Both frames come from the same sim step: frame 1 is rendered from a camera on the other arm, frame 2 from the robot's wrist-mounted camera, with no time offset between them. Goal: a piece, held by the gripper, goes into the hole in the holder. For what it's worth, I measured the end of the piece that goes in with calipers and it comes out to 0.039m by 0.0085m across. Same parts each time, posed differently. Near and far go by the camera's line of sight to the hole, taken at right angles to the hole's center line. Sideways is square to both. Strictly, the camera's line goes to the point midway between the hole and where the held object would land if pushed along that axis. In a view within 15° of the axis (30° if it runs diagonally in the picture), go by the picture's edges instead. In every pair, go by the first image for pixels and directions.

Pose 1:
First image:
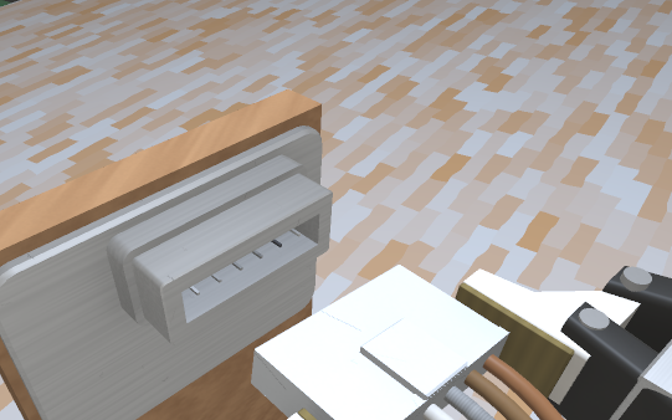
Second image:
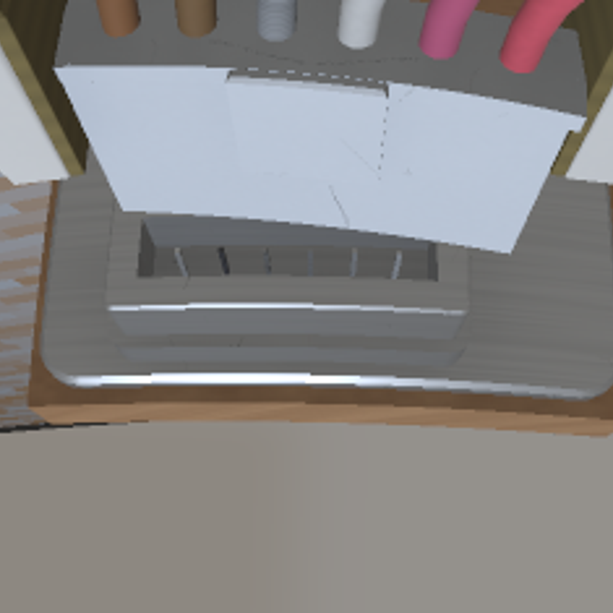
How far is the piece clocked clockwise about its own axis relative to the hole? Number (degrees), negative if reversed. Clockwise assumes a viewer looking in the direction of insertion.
6.5
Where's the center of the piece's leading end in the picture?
(329, 318)
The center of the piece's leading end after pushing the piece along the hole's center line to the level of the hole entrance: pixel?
(239, 253)

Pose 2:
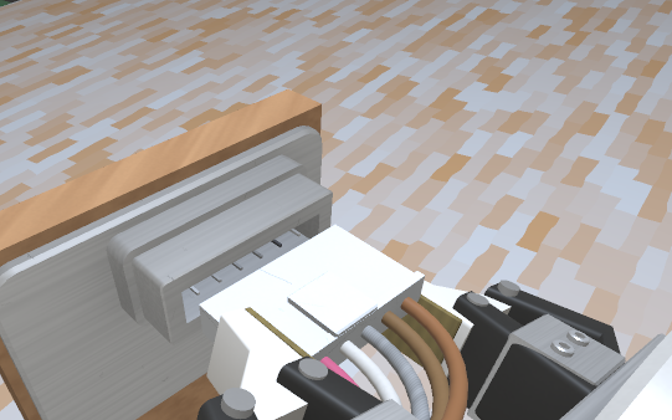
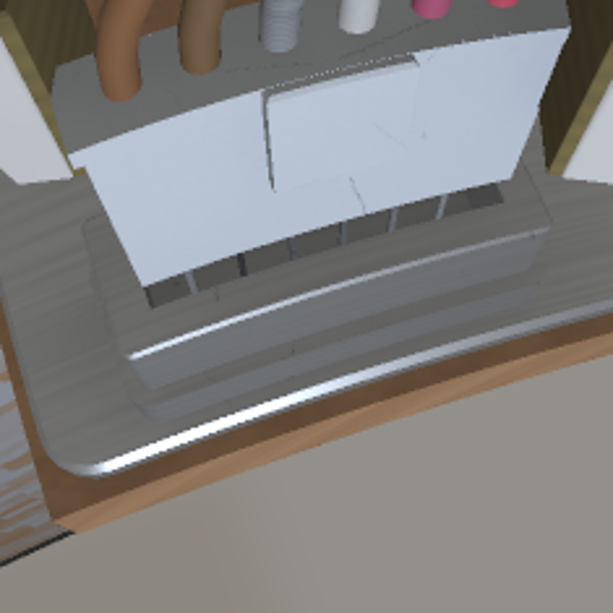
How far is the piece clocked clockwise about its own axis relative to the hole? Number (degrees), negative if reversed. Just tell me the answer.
0.0
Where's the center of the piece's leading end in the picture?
(271, 275)
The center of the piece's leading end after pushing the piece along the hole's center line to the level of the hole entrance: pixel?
(256, 264)

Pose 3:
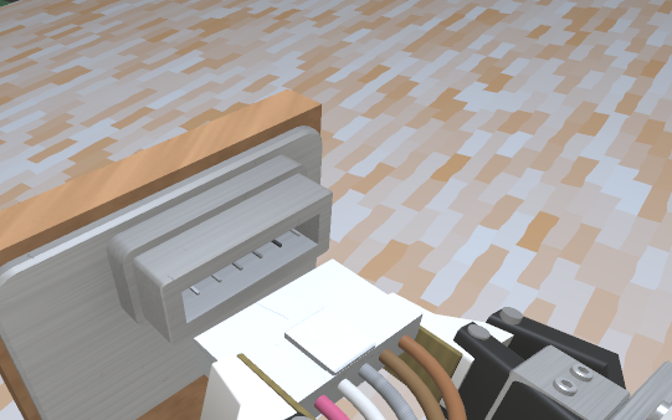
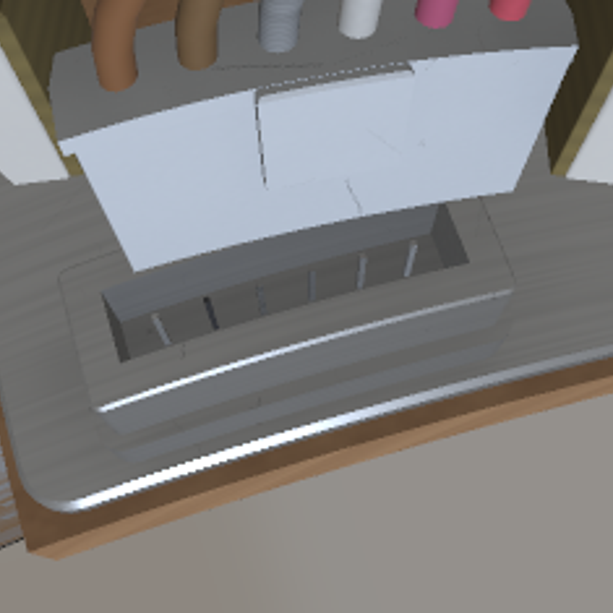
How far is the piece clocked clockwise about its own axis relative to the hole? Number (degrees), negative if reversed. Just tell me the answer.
2.9
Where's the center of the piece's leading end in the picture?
(267, 309)
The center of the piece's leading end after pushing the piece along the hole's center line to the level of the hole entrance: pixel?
(240, 288)

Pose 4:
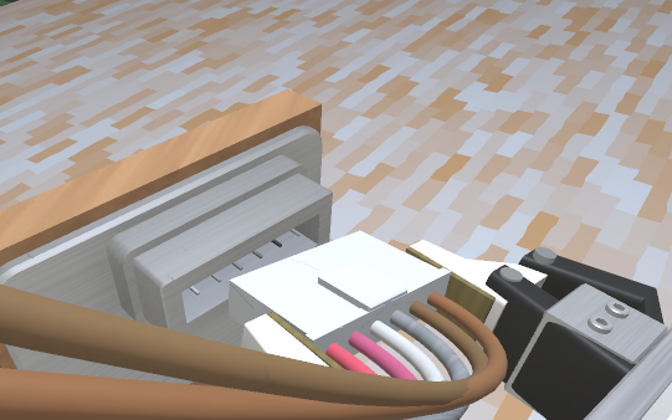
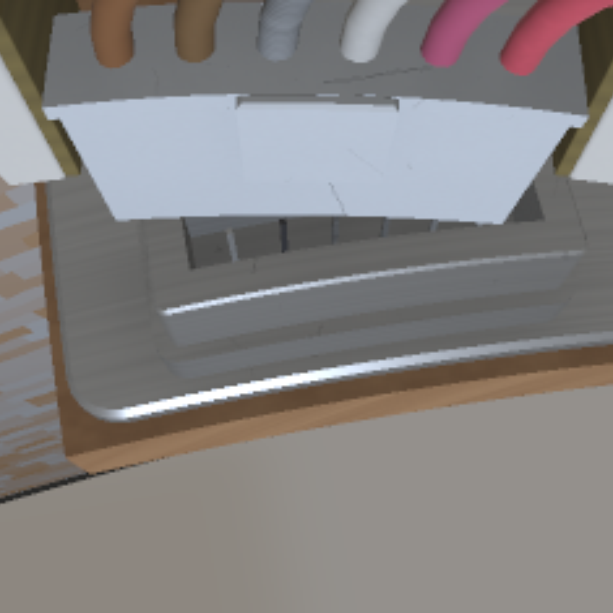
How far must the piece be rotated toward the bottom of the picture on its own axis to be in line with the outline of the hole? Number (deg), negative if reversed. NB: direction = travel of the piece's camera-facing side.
10.6
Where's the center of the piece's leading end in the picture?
(297, 269)
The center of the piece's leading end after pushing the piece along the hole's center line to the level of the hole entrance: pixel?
(275, 254)

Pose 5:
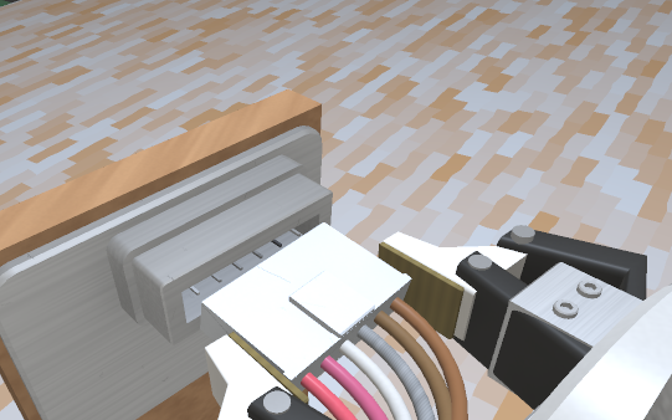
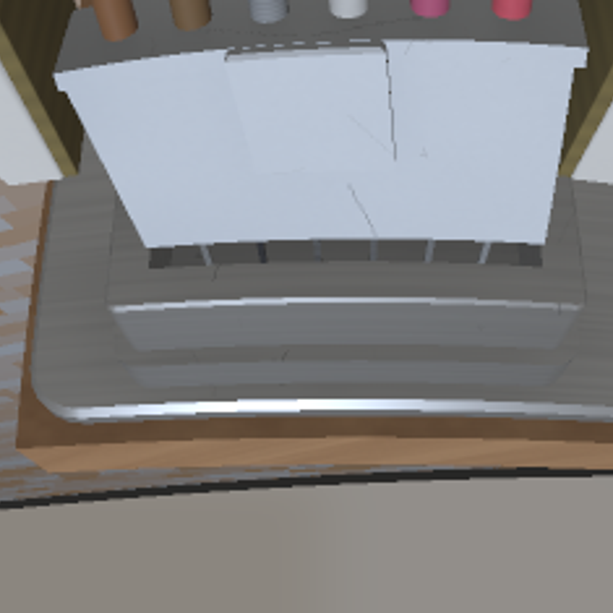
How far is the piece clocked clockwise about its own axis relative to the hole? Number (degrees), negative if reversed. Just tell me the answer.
3.5
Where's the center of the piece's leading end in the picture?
(264, 271)
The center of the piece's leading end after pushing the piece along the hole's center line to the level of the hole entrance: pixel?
(256, 266)

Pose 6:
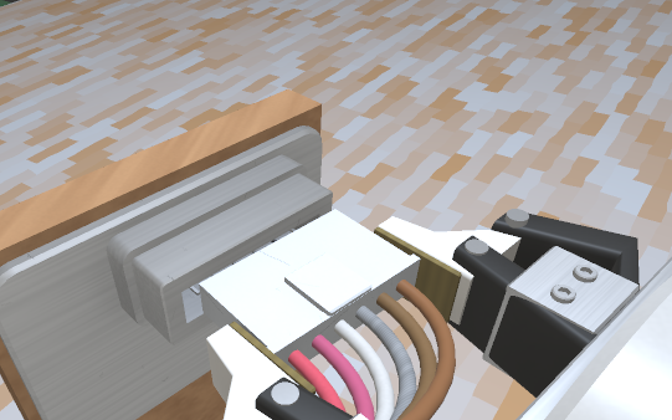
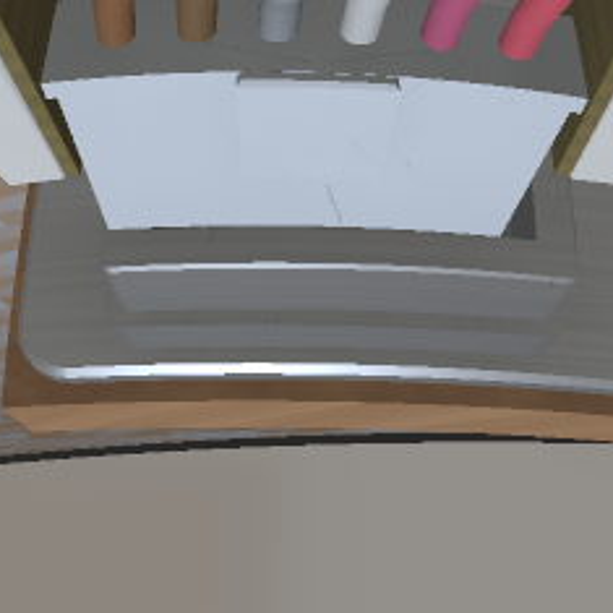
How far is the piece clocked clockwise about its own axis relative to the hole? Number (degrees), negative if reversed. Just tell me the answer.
-0.7
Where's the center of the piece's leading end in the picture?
(270, 257)
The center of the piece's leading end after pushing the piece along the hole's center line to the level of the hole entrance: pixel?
(268, 256)
